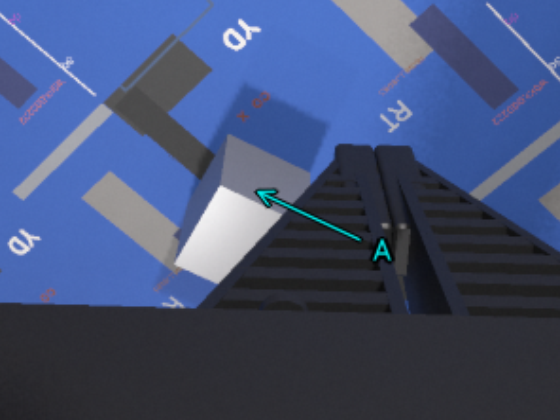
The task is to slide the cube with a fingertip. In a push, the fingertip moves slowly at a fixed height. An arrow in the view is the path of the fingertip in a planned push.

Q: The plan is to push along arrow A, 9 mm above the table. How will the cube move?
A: It slides, and turns counterclockwise by about 25° (seen from above).

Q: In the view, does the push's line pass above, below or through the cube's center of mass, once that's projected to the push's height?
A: Above it

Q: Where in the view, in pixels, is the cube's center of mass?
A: [245, 216]

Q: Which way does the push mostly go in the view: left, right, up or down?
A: left
